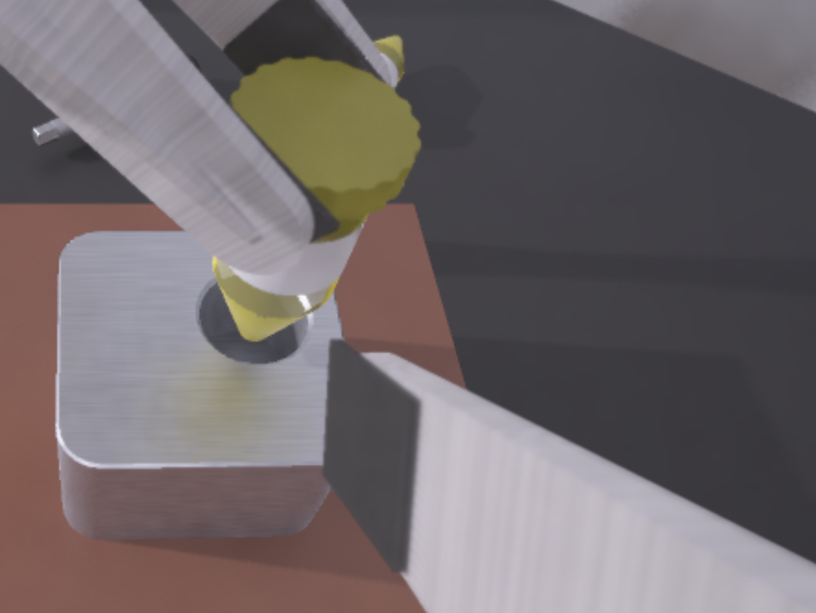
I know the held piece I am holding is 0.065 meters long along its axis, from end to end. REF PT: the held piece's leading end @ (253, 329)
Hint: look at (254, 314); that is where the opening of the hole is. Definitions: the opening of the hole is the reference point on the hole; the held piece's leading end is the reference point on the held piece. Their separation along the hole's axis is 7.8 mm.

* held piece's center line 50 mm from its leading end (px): (304, 180)
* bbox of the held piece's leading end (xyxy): [239, 318, 266, 341]
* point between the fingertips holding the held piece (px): (330, 188)
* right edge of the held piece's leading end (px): (266, 333)
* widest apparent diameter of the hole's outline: 110 px
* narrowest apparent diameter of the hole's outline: 88 px
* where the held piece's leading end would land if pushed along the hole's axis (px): (247, 347)
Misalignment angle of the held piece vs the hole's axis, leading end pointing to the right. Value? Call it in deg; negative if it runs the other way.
-1
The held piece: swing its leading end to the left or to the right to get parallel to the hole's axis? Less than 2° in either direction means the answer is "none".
none
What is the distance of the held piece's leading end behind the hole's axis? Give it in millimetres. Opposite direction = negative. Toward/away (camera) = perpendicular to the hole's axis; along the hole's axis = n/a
-10.0
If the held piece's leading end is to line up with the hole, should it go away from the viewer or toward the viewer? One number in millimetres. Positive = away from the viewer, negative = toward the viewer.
10.0
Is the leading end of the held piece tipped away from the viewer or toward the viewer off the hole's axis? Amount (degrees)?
toward, 1°
